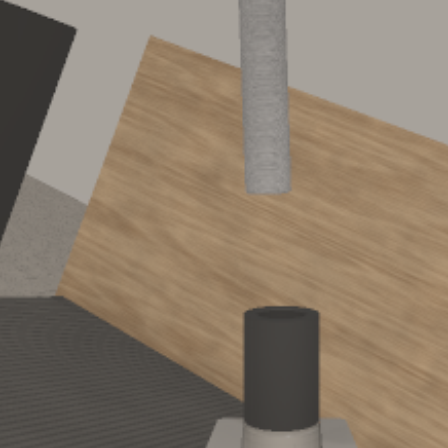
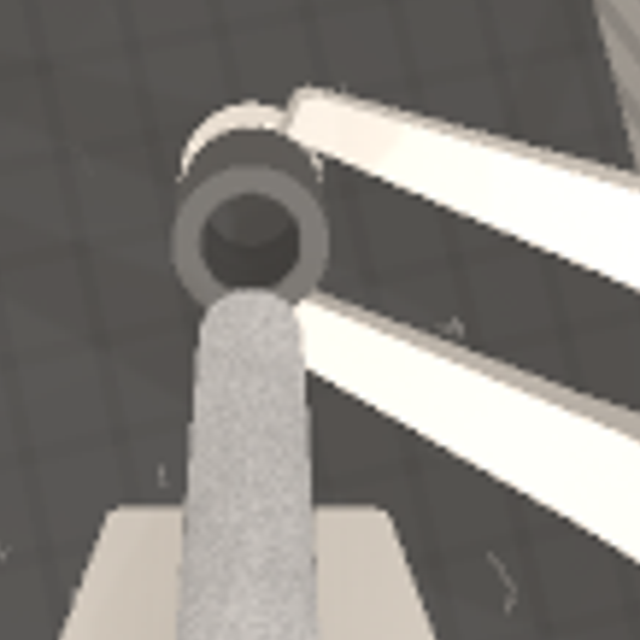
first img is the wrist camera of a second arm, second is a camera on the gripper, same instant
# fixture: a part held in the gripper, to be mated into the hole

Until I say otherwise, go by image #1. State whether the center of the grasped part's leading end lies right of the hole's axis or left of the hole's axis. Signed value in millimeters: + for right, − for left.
-3
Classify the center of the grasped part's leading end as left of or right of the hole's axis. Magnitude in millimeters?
3 mm left
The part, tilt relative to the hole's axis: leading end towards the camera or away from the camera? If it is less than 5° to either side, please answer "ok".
ok
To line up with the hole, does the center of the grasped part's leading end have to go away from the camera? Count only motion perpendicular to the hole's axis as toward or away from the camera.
yes
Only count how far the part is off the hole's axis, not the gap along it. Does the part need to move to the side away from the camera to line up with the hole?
Yes
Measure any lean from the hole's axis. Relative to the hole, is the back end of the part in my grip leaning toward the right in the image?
No
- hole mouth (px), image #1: [281, 313]
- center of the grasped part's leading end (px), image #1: [268, 192]
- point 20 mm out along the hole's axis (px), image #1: [281, 210]
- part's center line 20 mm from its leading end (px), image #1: [264, 87]
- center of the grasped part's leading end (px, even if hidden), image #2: [250, 339]
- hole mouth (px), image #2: [250, 243]
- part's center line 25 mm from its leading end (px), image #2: [249, 437]
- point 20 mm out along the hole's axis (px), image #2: [250, 295]
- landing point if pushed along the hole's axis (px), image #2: [251, 273]
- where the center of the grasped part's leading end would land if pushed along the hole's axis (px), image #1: [268, 314]
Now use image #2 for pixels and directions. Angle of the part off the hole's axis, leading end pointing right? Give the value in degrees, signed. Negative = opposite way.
0.1
